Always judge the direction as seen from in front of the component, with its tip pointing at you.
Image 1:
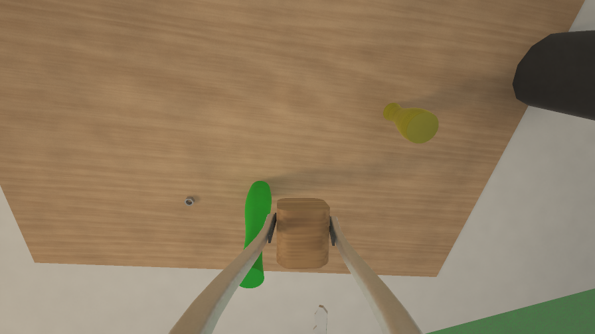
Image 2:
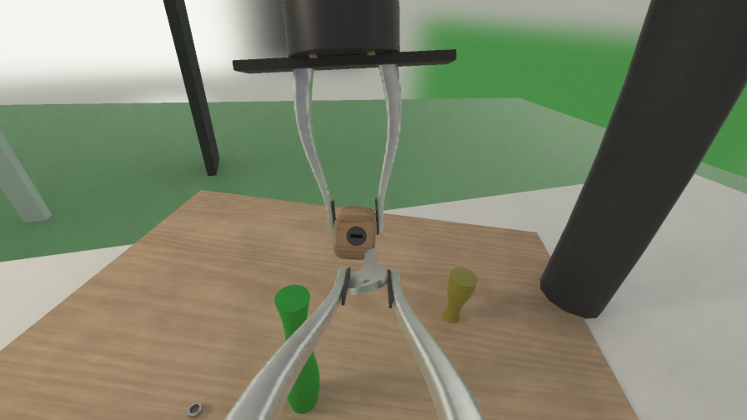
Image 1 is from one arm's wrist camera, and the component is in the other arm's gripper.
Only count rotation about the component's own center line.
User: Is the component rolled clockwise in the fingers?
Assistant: yes

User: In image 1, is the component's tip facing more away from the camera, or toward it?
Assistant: toward
